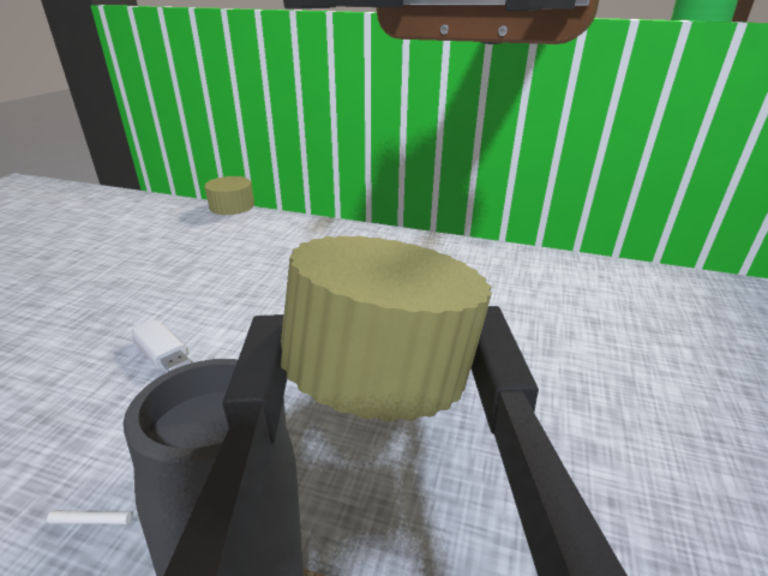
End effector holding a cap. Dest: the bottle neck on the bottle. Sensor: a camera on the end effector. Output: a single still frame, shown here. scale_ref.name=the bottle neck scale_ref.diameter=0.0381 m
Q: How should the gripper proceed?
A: Swing the cap's back end 8.7° left and 3.6° to the near side, pivoting on its leading end. Shift the cap 0.0405 m left and 0.0105 m to the far side. Then push it straight on.
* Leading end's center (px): (374, 361)
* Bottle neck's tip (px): (206, 401)
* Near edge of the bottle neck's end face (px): (198, 456)
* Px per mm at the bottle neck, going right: 4.2
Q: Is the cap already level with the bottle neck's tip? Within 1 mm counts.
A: No
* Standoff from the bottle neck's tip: 0.0151 m
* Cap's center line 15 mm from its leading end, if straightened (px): (376, 305)
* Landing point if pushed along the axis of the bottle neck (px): (372, 409)
